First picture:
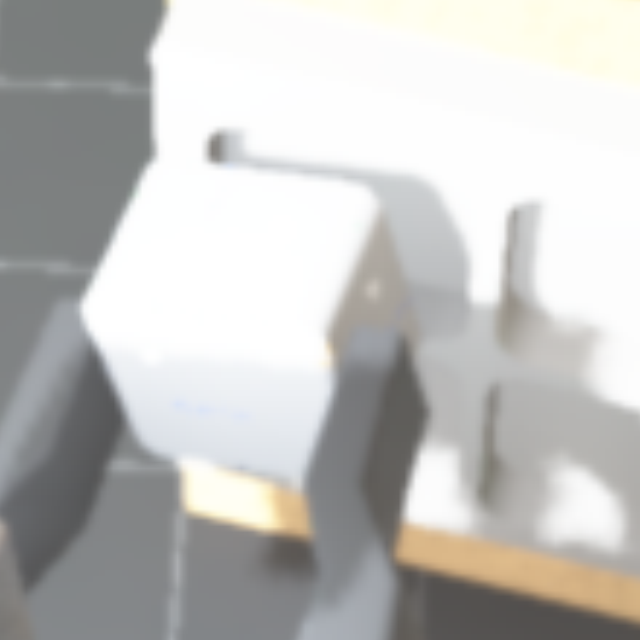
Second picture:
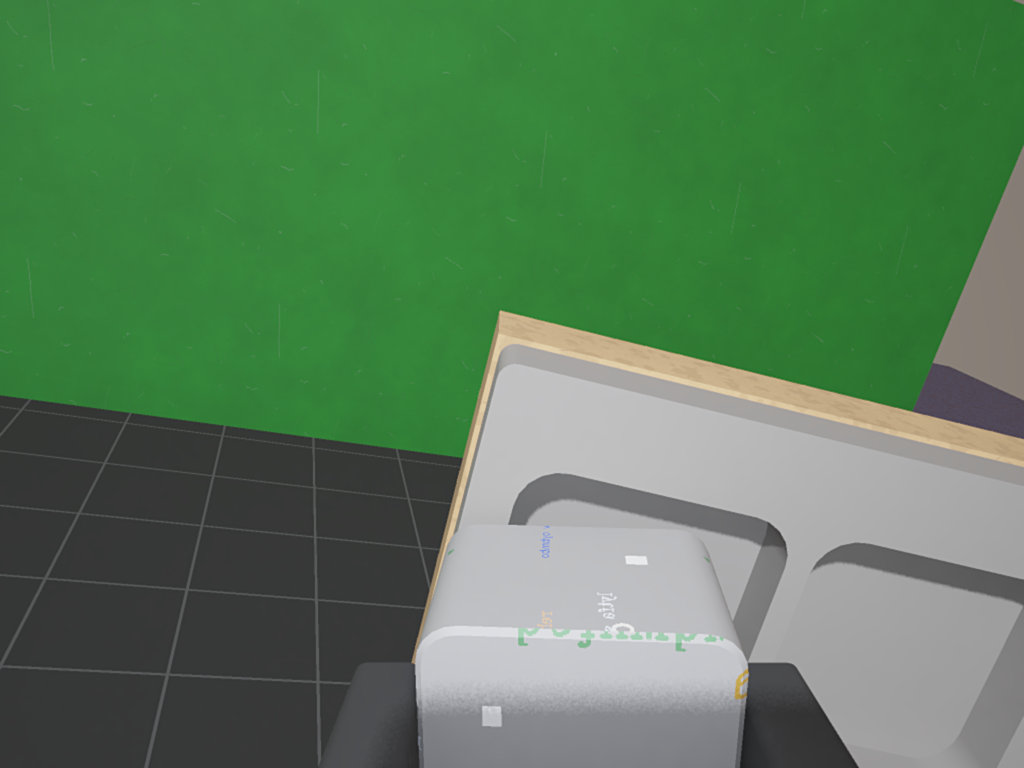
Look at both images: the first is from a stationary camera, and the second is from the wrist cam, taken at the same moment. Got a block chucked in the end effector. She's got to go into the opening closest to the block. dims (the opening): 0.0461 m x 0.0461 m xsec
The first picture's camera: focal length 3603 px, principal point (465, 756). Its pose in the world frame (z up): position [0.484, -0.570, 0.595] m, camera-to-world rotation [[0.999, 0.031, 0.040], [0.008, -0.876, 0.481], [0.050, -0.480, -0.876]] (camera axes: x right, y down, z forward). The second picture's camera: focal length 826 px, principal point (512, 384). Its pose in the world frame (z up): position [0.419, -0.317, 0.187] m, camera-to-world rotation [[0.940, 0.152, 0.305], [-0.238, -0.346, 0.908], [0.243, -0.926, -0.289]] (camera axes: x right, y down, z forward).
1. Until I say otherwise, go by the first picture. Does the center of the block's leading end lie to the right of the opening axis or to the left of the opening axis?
Left
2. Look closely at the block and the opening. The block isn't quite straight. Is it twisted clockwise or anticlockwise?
anticlockwise
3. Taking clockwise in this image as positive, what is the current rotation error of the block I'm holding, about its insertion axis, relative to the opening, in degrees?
-14°
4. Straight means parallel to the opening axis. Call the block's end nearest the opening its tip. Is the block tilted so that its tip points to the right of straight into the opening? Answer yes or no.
yes
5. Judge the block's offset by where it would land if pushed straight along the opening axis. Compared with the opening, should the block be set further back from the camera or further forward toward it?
Further forward
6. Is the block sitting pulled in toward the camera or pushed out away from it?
Pushed out away from the camera, 5.6 mm.
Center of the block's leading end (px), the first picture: (288, 254)
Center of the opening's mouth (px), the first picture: (338, 235)
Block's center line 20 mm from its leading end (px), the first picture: (247, 347)
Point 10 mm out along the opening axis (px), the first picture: (322, 283)
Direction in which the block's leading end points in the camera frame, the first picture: [0.31, -0.82, 0.47]
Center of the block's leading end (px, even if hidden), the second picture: (574, 639)
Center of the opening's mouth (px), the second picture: (623, 617)
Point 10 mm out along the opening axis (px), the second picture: (632, 654)
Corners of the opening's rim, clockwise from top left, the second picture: (524, 463), (800, 527), (711, 754), (459, 701)
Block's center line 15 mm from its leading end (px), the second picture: (575, 698)
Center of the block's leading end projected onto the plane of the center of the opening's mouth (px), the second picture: (572, 629)
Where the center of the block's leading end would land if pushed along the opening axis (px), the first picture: (293, 240)
